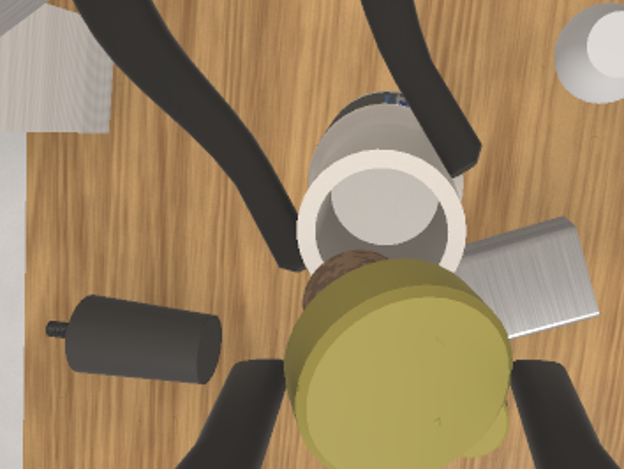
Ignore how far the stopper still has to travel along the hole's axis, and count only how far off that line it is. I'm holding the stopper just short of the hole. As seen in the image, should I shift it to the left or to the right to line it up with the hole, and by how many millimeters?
To the right, 2.7 mm
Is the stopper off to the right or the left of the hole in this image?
The left
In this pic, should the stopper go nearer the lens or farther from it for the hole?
Nearer
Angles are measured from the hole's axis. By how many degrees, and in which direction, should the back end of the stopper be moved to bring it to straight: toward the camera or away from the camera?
1.6°, toward the camera
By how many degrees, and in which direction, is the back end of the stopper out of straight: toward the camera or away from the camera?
1.6°, away from the camera
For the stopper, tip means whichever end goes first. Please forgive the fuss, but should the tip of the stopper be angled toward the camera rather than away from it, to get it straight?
No
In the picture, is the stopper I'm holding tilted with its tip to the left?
Yes
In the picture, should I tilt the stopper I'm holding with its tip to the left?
No
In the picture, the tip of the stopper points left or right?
left
